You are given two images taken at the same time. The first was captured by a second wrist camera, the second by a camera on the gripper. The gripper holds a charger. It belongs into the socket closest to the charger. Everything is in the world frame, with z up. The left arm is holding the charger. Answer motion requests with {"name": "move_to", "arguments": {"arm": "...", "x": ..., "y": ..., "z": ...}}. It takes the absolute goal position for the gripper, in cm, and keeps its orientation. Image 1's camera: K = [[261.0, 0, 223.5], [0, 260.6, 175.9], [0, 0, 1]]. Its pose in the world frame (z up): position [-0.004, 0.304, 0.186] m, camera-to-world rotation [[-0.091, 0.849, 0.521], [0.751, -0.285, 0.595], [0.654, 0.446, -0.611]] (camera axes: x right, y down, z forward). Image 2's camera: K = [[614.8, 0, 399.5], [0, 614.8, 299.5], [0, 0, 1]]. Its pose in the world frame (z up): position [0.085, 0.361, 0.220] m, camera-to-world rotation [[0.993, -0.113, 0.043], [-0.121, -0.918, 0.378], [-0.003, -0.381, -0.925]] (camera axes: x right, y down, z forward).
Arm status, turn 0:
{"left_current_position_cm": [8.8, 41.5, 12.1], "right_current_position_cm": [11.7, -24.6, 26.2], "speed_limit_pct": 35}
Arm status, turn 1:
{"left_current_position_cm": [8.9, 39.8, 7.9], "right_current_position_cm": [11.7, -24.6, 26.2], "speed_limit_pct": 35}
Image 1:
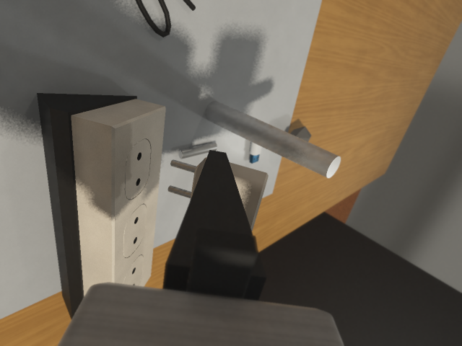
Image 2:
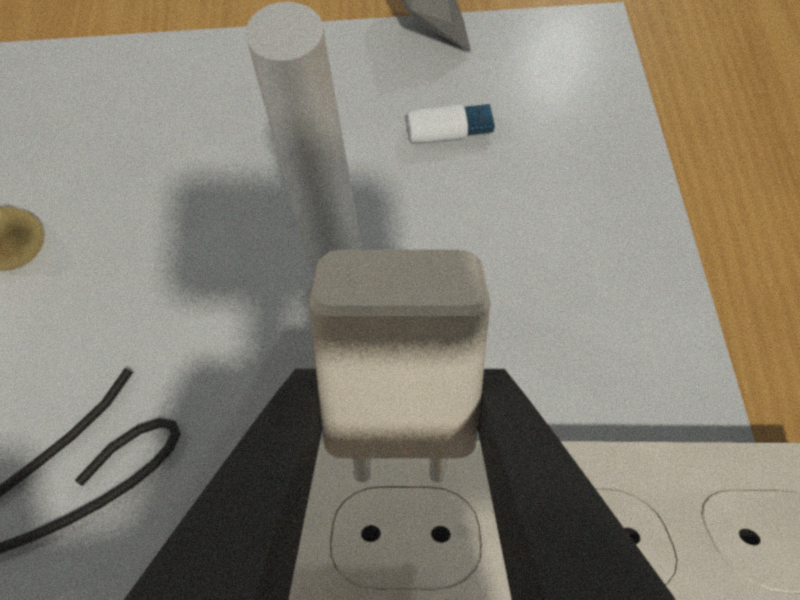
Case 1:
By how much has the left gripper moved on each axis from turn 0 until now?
[0.1, -1.7, -4.2]
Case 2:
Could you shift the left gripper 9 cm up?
{"name": "move_to", "arguments": {"arm": "left", "x": 8.9, "y": 39.8, "z": 16.9}}
